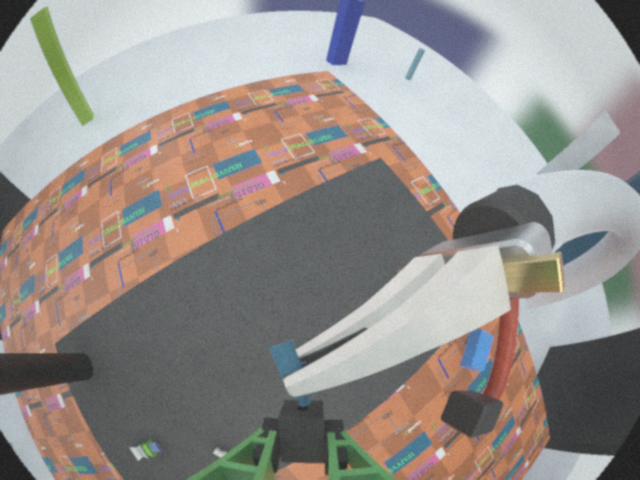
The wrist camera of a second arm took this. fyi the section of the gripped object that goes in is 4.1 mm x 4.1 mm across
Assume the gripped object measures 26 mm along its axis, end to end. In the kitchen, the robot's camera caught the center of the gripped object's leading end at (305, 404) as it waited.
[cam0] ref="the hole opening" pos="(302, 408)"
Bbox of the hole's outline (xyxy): [296, 405, 308, 410]
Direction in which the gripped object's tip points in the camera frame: [0.36, 0.89, -0.29]
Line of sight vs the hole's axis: 62.4°
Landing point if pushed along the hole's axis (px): (306, 413)

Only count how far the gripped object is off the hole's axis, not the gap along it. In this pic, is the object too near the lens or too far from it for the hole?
Too near

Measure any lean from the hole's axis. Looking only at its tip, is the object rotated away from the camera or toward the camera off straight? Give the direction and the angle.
Toward the camera, 4.7°

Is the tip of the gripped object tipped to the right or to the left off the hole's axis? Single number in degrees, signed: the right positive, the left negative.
20.7

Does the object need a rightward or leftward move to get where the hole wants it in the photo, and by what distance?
Leftward, 1 mm

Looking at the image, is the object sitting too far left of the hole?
No
